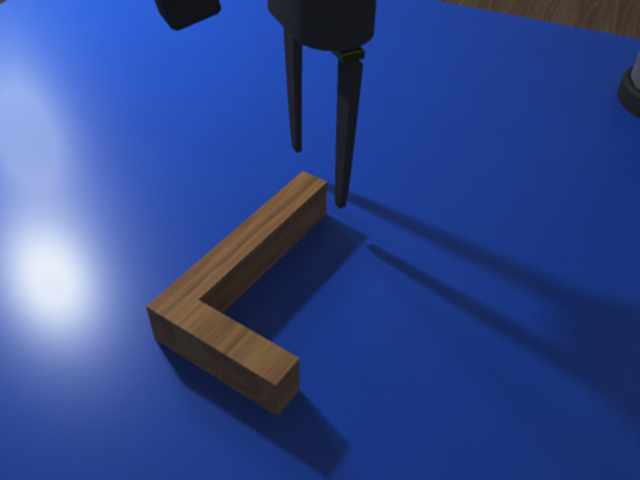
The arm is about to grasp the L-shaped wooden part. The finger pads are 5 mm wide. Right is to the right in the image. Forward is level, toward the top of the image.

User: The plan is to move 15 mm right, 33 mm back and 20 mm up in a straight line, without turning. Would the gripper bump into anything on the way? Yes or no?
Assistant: No
